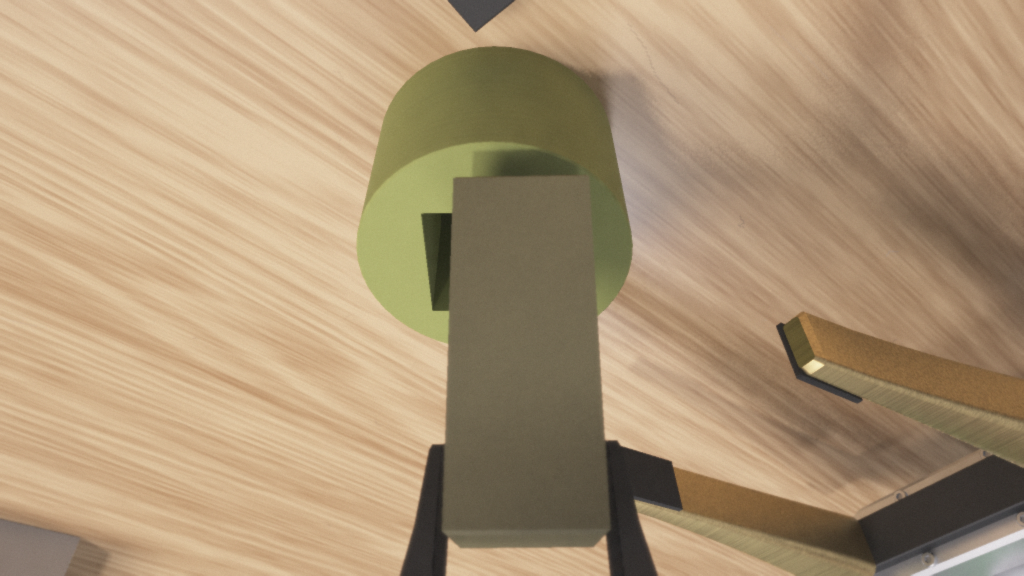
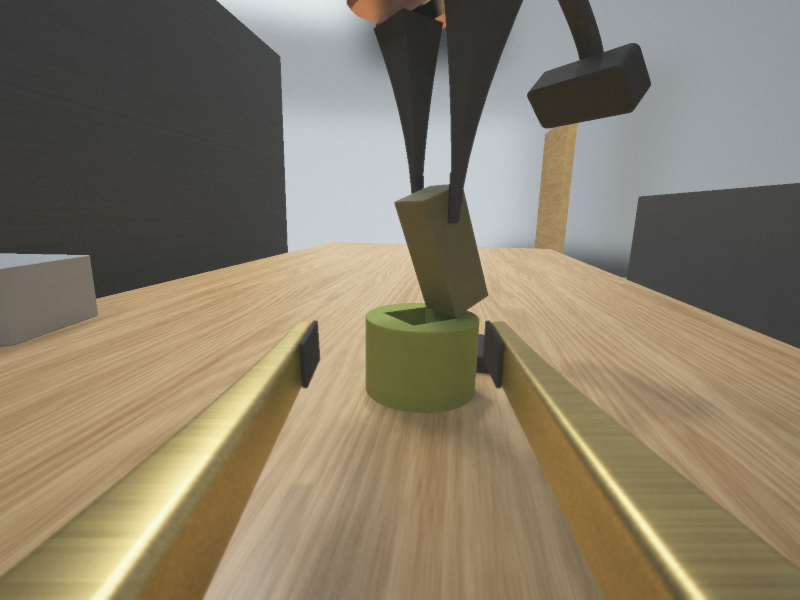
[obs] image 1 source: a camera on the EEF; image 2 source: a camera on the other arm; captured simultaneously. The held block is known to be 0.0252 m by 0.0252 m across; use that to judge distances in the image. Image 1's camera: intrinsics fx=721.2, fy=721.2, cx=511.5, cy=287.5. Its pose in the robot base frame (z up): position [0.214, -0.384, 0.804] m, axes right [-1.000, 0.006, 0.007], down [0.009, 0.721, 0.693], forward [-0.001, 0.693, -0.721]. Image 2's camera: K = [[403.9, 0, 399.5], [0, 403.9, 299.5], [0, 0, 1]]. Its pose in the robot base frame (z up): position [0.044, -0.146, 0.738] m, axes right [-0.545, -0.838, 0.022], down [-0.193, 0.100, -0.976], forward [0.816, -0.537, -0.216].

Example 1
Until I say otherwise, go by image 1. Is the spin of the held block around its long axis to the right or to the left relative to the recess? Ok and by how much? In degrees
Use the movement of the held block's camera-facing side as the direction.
left, 1°

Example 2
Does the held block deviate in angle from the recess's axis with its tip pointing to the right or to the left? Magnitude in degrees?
0°

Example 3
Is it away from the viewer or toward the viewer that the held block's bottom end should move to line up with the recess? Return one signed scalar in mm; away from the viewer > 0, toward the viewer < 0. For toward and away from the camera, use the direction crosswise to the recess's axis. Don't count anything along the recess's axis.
21

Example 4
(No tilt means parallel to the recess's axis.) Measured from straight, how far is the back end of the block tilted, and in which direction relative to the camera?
22°, away from the camera

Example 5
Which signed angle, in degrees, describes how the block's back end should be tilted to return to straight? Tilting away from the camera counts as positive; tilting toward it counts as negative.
-22°
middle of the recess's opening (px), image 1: (492, 264)
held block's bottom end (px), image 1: (521, 209)
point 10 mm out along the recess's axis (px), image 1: (491, 295)
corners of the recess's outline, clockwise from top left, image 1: (420, 213), (560, 211), (555, 309), (432, 310)
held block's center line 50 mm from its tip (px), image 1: (525, 458)
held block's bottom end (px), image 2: (457, 302)
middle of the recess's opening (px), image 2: (420, 315)
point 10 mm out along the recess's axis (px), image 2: (420, 297)
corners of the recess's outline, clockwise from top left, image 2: (382, 312), (425, 306), (458, 318), (413, 325)
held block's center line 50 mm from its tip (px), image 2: (434, 218)
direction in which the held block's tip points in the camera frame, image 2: [0.29, 0.87, 0.40]
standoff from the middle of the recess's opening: 6 mm
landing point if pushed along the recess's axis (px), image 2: (456, 313)
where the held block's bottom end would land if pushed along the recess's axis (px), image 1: (521, 190)

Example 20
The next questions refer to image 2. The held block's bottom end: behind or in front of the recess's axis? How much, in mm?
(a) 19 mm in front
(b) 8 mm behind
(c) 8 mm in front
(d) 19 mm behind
b

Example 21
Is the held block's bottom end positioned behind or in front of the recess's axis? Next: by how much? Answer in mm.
behind, 8 mm
